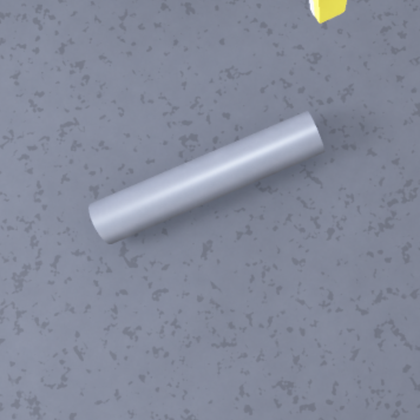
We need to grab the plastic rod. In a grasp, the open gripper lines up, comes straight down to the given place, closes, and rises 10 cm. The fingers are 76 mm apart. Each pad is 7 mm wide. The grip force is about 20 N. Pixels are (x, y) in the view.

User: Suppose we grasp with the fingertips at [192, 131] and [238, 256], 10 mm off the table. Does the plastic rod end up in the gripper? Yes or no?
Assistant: Yes
